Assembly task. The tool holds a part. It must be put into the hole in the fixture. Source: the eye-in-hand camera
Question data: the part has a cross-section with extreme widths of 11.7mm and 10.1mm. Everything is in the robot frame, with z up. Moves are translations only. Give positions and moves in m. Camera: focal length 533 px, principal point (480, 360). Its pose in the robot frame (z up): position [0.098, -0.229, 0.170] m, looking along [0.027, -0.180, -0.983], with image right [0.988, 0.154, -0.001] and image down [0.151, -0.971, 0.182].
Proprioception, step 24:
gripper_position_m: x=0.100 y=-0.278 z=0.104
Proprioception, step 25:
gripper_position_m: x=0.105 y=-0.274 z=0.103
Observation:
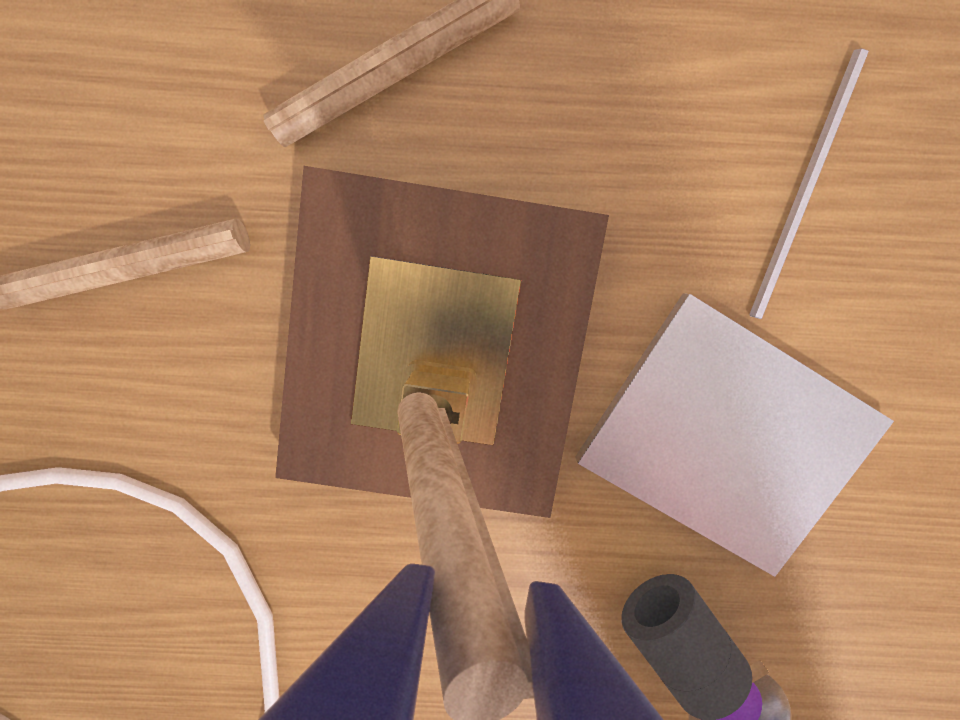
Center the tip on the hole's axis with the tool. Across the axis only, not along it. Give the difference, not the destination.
x=0.004 y=-0.001 z=0.000
